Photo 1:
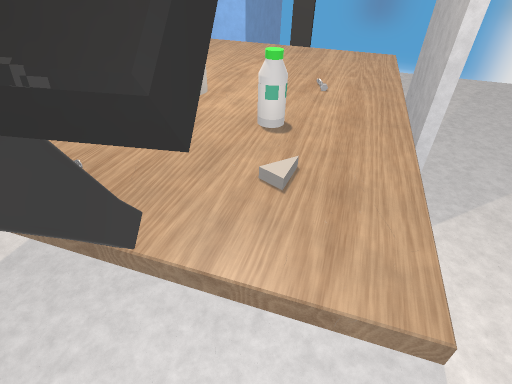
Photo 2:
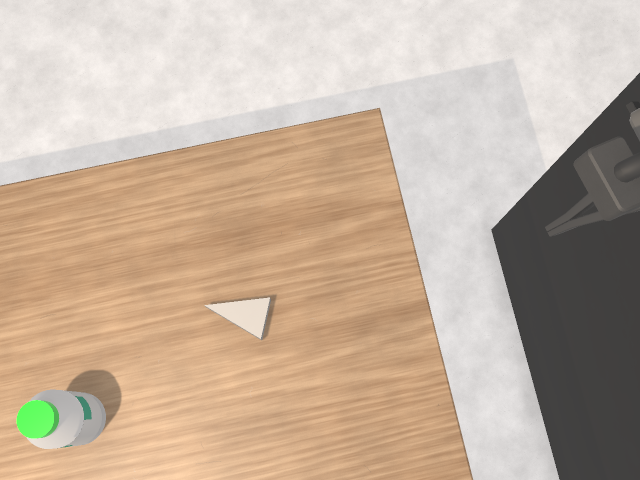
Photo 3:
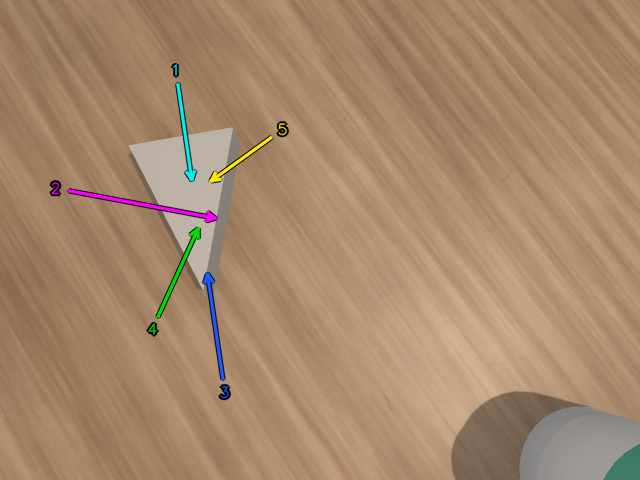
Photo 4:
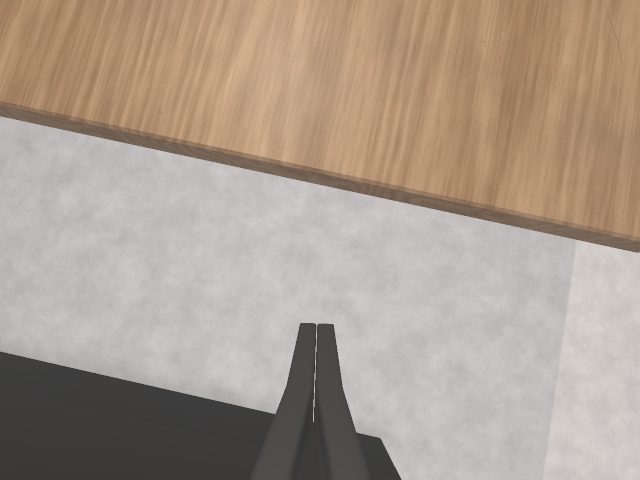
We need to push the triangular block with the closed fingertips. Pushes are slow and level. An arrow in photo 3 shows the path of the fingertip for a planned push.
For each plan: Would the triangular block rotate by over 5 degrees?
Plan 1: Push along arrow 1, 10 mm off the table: No
